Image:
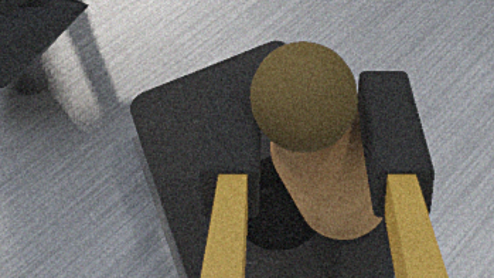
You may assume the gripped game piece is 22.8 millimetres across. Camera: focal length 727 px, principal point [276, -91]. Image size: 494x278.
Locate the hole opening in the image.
[279, 200]

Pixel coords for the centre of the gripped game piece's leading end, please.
[343, 190]

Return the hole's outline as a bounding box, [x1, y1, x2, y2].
[230, 155, 327, 250]

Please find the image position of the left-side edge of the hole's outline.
[230, 201]

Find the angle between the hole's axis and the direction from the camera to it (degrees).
25°

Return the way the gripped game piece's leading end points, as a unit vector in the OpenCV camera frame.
[0.22, 0.65, 0.73]

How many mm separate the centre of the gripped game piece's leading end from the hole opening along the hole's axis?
3 mm

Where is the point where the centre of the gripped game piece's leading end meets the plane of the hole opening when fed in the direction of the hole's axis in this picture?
[343, 195]

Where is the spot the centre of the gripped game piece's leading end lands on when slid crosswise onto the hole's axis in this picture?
[278, 195]

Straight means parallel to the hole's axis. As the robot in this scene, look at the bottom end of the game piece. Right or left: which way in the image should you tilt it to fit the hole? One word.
left

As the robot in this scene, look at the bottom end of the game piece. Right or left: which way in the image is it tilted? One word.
right

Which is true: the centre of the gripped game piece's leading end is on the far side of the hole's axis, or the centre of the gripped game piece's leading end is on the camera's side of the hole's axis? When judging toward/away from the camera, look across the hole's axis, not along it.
far side

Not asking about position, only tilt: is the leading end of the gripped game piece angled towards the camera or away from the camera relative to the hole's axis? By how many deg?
away, 6°

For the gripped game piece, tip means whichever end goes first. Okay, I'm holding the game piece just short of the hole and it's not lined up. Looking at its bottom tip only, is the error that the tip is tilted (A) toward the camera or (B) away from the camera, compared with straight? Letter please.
B
